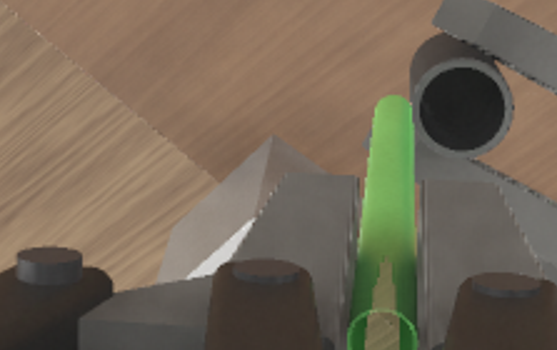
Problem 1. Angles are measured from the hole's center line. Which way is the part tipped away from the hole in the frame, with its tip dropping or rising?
rising

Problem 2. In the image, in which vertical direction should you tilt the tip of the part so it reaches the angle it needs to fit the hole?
Down

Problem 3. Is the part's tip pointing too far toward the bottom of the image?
No

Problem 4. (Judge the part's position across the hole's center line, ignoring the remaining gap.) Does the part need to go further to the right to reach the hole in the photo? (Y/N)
Y

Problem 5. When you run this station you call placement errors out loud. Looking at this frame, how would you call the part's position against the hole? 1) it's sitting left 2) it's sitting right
1
